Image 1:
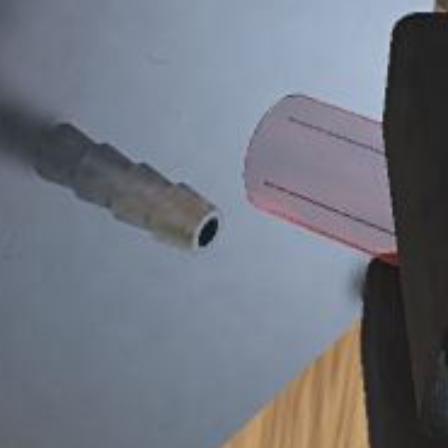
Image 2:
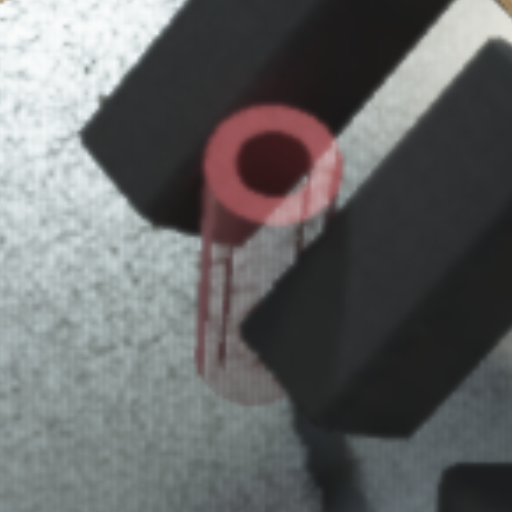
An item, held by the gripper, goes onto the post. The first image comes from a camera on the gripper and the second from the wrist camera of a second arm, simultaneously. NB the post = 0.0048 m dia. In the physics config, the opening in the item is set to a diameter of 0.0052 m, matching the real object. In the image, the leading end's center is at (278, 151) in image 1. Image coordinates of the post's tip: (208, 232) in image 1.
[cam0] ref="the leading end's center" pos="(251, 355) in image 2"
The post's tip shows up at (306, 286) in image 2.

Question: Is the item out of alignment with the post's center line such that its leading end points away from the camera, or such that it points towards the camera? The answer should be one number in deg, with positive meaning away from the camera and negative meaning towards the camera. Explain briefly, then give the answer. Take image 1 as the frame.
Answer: If it were straight, the item would be seen about 64° from end-on
It's seen about 59° from end-on
Its back end leans 64 - 59 = 5° towards the camera, so its leading end points away from the camera
Answer: 5

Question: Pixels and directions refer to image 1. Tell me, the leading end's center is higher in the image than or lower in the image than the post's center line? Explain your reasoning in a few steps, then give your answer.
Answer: Leading end at (278, 151), post at (208, 232)
Gap along the axis ≈ 0.6 mm
Pushed straight on, it lands at (271, 148)
Its miss has a component of 104.2 px up in the image
Scale that way ≈ 13.7 px/mm
Offset = 104.2 / 13.7 = 7.6 mm
Answer: higher

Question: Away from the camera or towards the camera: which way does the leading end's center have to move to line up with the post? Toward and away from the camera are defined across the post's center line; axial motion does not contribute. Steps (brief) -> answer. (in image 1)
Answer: Image 1: leading end at (278, 151), post at (208, 232)
Image 2: leading end at (251, 355), post at (306, 286)
Let g be the gap along the axis, d the offset away from image 1's camera, and s the offset downward in image 1
s ≈ -7.6 mm
In image 1 it looks 1.8 mm out along the axis: 0.89 g + 0.45 d + 0.02 s = 1.8
In image 2 it looks -4.3 mm across the axis (right is positive): -0.98 d + 0.18 s = -4.3
Solving: g = 0.7 mm, d = 3.0 mm
Answer: towards

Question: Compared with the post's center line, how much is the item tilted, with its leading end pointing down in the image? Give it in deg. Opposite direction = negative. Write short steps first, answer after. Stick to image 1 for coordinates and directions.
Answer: Leading end at (278, 151)
10 mm back along its center line: (392, 195)
If it were straight, that would be at (393, 207)
The difference has a component of 10.4 px up in the image
At about 14.26 px/mm, that's 10.4 / 14.26 = 0.7 mm
Its back end leans asin(0.7 / 10) = 4° that way, so its leading end points down in the image
Answer: 4
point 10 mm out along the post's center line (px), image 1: (321, 293)
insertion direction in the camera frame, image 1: [-0.78, -0.42, 0.47]
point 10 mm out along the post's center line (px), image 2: (306, 216)
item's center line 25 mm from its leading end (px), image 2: (270, 196)
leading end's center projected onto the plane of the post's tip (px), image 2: (251, 359)
